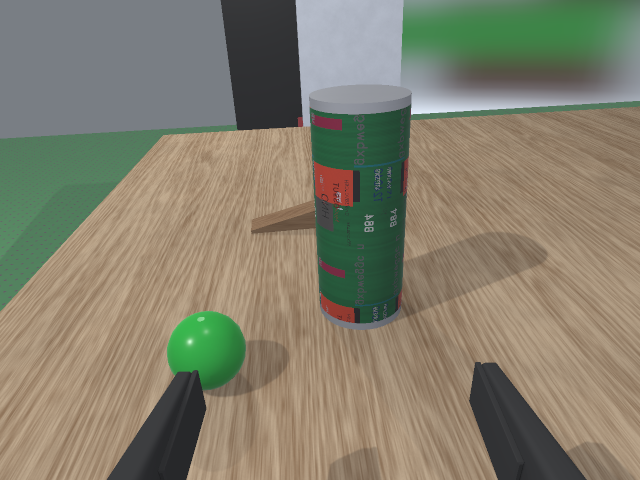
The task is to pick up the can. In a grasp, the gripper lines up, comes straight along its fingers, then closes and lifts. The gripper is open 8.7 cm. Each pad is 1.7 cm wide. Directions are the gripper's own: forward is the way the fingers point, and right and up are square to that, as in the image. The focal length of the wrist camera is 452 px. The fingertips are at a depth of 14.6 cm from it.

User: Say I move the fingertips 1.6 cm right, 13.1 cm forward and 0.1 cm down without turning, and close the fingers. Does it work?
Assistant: Yes.

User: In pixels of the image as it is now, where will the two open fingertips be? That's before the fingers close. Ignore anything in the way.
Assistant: [282, 218] and [432, 212]

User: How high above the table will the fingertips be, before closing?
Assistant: 6.6 cm
